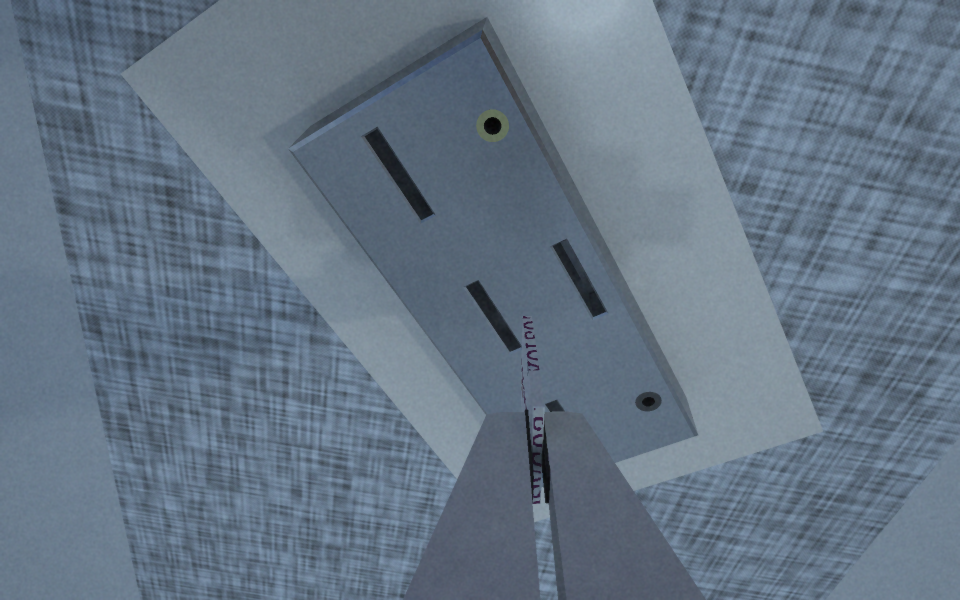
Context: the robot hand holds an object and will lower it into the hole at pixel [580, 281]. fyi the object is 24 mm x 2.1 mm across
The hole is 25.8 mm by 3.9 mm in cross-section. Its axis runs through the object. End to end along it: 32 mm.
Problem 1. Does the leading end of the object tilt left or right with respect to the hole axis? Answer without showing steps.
left
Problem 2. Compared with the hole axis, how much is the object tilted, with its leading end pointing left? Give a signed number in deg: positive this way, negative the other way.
4
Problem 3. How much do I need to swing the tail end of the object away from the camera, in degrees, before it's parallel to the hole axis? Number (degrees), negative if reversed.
3
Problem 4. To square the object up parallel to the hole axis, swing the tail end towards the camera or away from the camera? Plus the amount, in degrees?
away, 3 degrees
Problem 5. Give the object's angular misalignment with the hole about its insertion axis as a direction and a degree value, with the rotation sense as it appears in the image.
clockwise 29 deg
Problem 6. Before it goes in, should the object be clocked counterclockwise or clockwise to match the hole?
counterclockwise
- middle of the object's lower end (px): [526, 360]
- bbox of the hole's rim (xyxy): [552, 240, 606, 318]
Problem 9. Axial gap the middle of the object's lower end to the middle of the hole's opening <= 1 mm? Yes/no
no
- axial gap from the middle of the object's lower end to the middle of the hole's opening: 34.5 mm
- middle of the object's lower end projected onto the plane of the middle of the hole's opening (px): [526, 283]
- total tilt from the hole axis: 5 degrees
